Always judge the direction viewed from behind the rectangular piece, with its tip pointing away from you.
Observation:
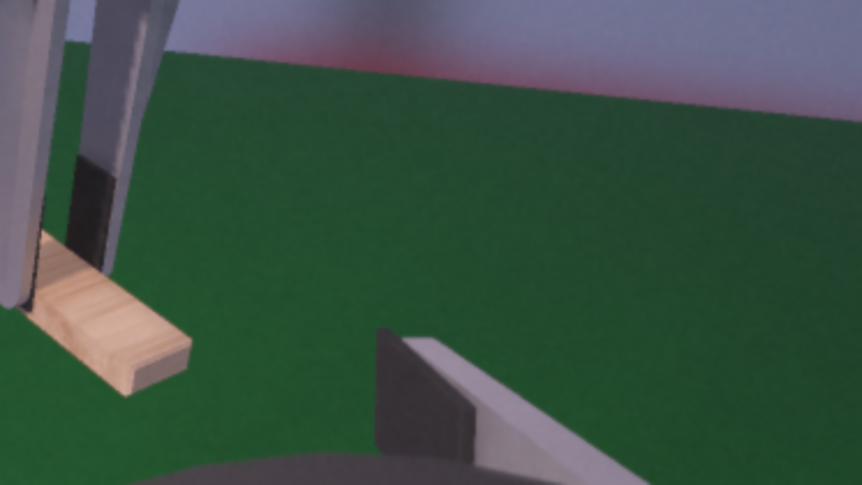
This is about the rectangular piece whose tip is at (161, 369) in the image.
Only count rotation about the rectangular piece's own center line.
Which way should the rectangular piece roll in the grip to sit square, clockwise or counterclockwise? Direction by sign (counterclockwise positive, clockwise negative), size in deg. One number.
2
